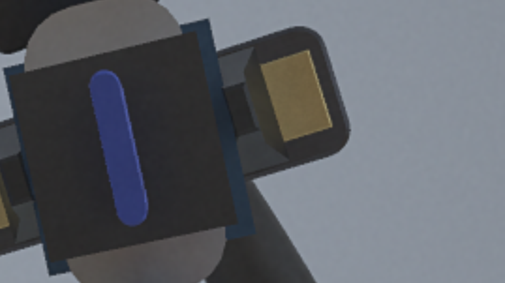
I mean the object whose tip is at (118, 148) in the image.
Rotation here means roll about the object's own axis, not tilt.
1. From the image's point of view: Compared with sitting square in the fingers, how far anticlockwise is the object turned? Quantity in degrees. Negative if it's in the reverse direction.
-5
